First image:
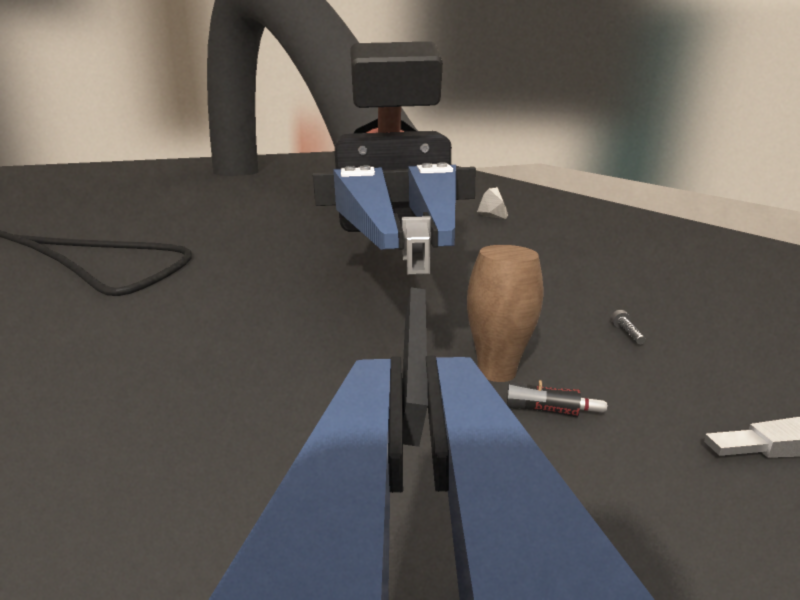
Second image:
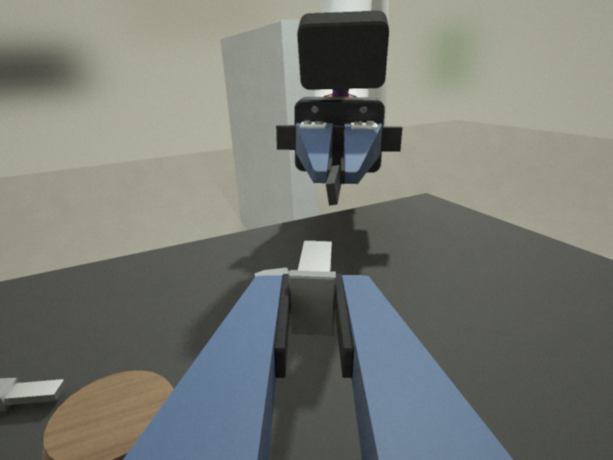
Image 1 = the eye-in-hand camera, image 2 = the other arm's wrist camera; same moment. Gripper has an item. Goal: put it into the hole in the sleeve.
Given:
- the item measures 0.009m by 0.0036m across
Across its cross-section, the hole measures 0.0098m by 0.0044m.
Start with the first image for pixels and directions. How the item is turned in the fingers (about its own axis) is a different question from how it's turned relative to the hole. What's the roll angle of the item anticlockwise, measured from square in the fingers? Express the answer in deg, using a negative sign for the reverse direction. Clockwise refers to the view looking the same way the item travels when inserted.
-10
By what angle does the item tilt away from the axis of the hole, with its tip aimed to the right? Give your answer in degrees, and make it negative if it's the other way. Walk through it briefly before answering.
Tip at (415, 304)
30 mm back along its center line: (413, 374)
If it were straight, that would be at (419, 364)
The difference has a component of 6.6 px to the left
At about 5.17 px/mm, that's 6.6 / 5.17 = 1.3 mm
Its rear end leans asin(1.3 / 30) = 2° that way, so its tip points to the right
Final answer: +2
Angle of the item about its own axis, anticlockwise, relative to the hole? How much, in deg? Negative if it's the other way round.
-10
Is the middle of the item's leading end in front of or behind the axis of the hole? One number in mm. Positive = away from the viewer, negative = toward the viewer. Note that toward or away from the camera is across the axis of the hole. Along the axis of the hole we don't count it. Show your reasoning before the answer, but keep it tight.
The first image: tip at (415, 304), hole at (418, 256)
The second image: tip at (331, 194), hole at (317, 261)
Let g be the gap along the axis, d the offset away from the first image's camera, and s the offset to the right in the first image
s ≈ -2.2 mm
In the first image it looks 11.6 mm out along the axis: 0.3 g + 0.95 d + 0.02 s = 11.6
In the second image it looks 27.3 mm out along the axis: 0.45 g - 0.89 d - 0.03 s = 27.3
Solving: g = 52.2 mm, d = -4.2 mm
Final answer: -4.2
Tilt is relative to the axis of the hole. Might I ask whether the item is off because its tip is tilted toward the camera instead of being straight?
Yes
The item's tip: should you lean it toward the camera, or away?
away
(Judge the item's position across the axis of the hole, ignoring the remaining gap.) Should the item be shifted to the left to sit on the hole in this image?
No
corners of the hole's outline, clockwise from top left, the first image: (411, 242), (424, 242), (425, 270), (412, 270)
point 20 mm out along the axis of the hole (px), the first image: (420, 276)
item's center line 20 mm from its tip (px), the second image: (334, 184)
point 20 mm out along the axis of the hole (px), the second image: (321, 234)
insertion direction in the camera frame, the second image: [-0.08, 0.38, -0.92]
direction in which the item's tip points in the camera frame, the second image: [-0.12, 0.31, -0.94]
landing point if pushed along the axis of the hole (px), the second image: (326, 248)
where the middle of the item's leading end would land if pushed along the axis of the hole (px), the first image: (410, 244)
